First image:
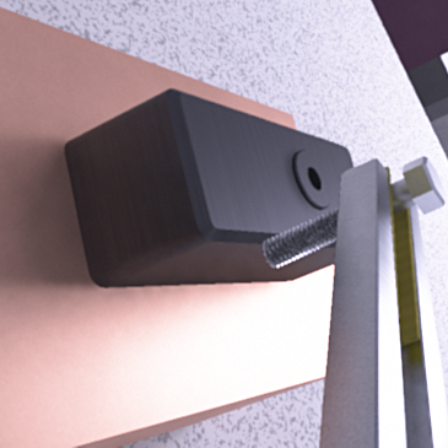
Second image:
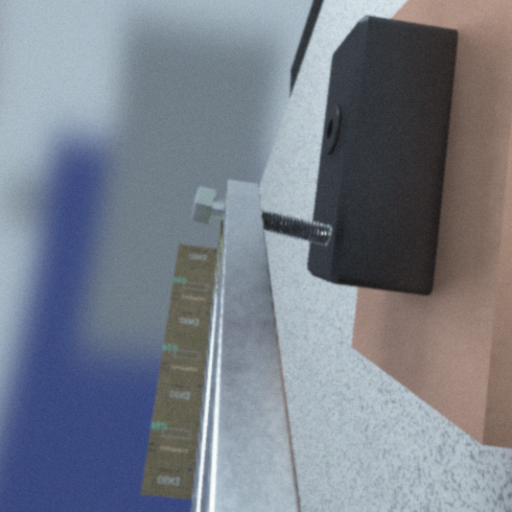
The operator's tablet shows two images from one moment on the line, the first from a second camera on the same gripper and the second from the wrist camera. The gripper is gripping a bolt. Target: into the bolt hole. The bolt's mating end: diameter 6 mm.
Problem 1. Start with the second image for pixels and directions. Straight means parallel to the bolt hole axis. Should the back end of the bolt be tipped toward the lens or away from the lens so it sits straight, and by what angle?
Toward the lens, 3.8°

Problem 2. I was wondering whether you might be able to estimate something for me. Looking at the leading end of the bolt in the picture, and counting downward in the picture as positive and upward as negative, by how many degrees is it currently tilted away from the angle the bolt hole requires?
+5.5°

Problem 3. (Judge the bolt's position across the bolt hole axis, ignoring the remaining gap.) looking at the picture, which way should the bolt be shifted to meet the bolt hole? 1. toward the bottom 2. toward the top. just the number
2

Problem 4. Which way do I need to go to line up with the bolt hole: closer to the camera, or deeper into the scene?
Deeper into the scene.
